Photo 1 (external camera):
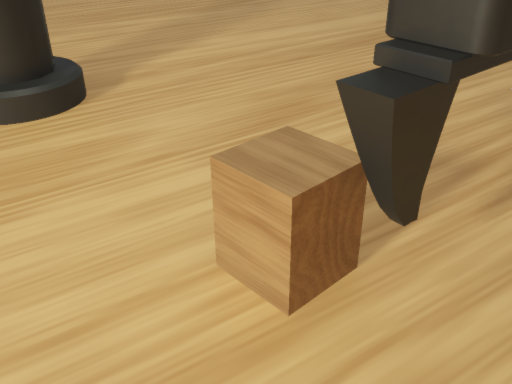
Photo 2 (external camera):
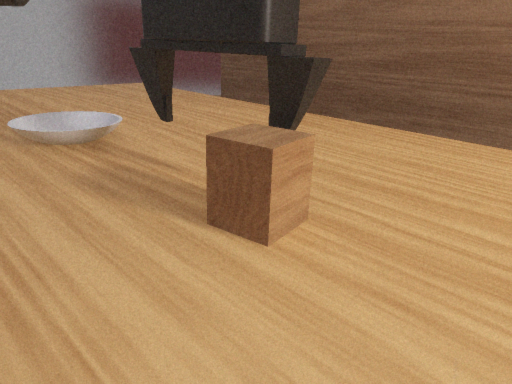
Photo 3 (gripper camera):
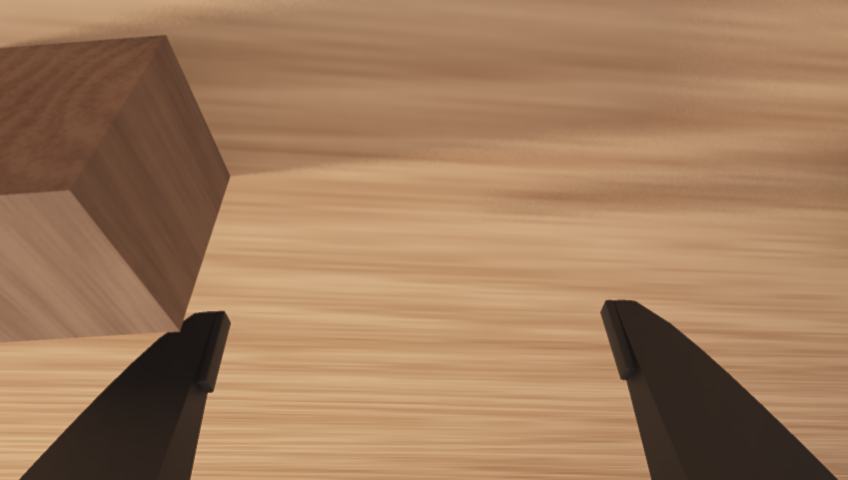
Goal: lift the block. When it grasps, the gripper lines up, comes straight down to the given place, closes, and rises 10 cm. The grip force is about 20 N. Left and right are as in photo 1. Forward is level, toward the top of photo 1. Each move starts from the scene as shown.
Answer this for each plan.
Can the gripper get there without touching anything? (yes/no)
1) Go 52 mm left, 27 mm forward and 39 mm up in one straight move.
no
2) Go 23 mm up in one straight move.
yes
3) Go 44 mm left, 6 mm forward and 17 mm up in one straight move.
no
